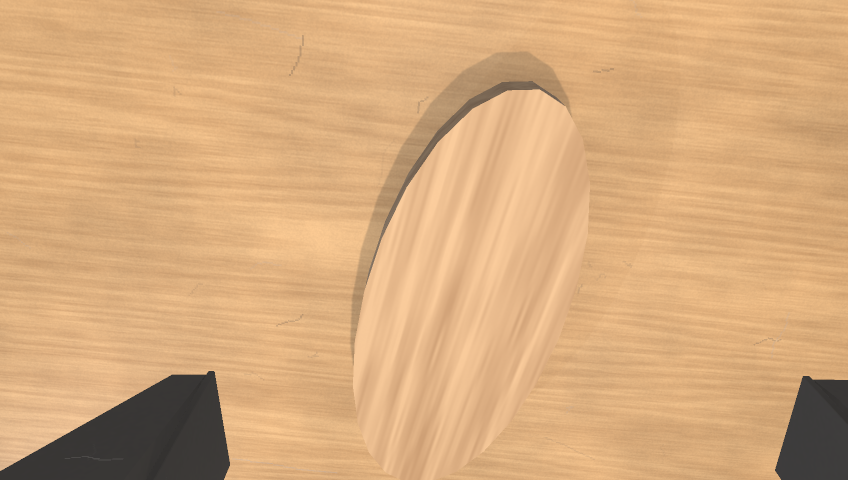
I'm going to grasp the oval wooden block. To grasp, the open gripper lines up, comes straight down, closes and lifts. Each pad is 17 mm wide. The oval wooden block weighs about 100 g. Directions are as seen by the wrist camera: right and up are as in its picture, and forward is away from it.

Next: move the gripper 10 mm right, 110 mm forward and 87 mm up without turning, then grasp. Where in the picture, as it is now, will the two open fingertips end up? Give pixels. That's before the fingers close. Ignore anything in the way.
(366, 50) and (615, 49)

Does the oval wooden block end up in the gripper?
No

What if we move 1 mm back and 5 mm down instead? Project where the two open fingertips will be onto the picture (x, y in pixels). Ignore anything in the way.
(221, 455) and (793, 461)
